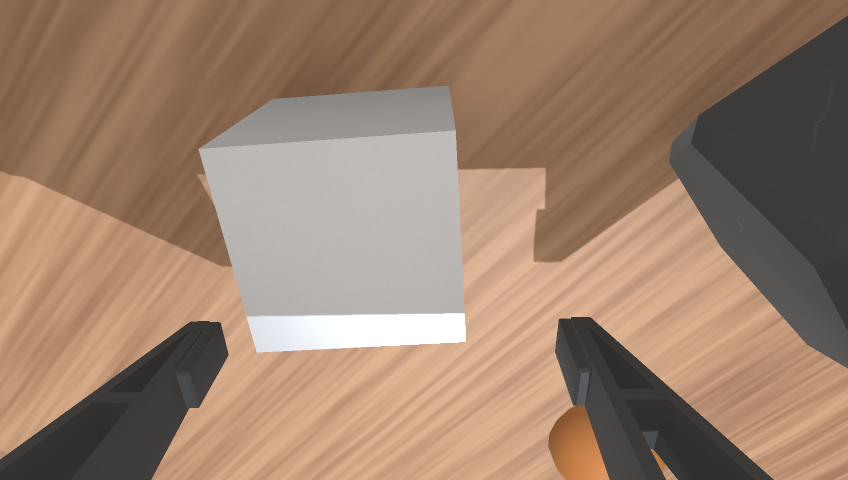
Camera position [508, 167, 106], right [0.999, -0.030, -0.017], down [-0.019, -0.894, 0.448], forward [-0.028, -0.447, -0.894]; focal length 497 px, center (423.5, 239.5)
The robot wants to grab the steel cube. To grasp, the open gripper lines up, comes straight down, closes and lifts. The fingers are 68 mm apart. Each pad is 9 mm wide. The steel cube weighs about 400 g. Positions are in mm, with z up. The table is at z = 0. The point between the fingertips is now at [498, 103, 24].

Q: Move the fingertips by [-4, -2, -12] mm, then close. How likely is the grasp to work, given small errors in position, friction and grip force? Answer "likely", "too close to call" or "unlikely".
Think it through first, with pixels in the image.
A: Open fingertips: [230, 312] and [527, 308]
Their height above the table: 12 mm
Way in: clear.
Between the pads: nothing. They close 4 mm to the side of it.
Answer: unlikely

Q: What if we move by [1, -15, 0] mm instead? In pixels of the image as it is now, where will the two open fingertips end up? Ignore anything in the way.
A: [243, 393] and [553, 391]
